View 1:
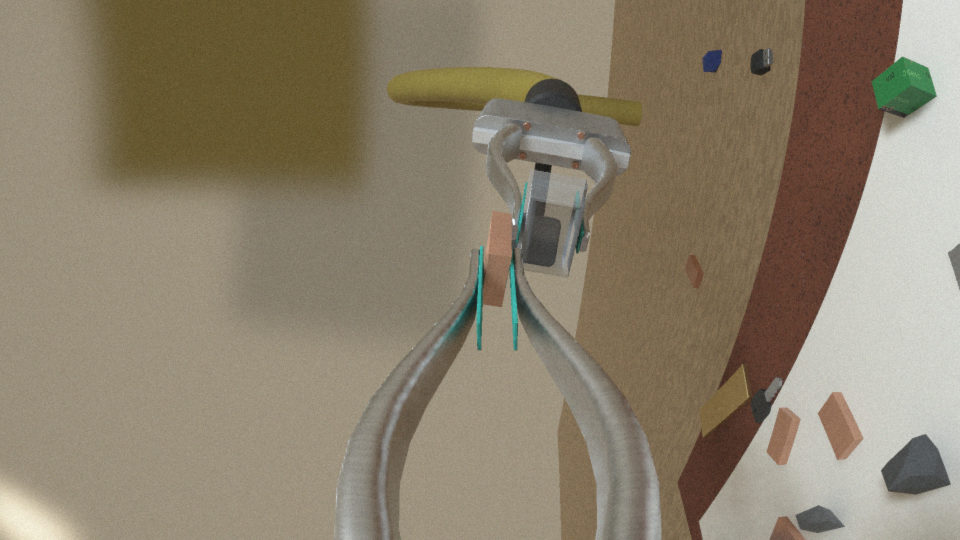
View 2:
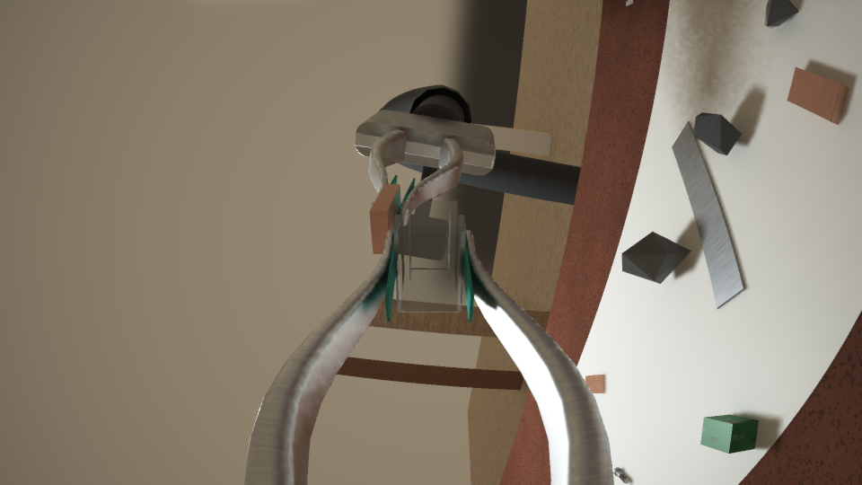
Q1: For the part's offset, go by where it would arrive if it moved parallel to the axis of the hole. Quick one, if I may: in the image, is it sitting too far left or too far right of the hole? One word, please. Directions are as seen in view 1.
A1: left

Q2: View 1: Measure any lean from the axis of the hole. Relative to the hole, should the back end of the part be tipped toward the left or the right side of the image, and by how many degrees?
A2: Toward the left side, 5 degrees

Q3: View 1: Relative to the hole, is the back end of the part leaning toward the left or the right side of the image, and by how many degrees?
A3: Toward the right side, 5 degrees

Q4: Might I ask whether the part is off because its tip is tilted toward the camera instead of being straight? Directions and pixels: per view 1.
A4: No

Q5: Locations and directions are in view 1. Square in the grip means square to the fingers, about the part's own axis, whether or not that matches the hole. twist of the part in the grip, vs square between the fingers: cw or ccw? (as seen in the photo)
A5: cw
